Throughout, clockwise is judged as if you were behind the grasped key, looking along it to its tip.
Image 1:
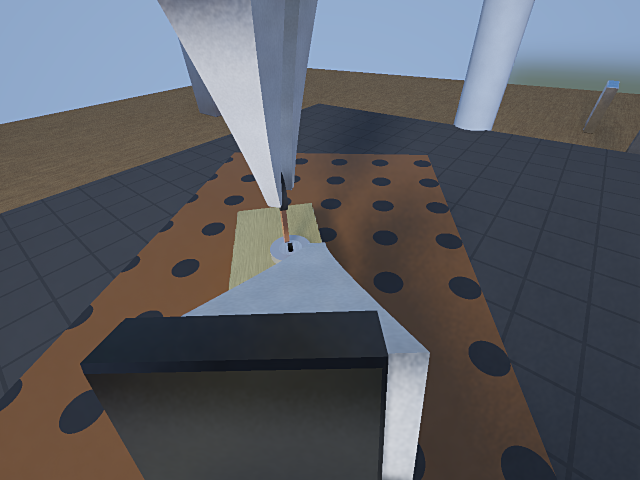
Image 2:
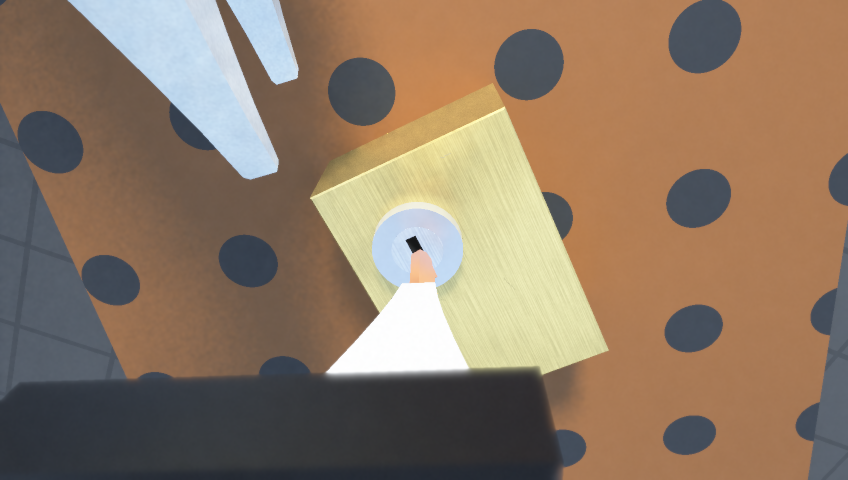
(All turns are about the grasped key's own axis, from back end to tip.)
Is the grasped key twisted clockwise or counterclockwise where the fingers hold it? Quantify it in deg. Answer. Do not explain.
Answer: Counterclockwise, 30°
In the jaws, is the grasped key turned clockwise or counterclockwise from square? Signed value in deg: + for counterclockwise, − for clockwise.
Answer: 30
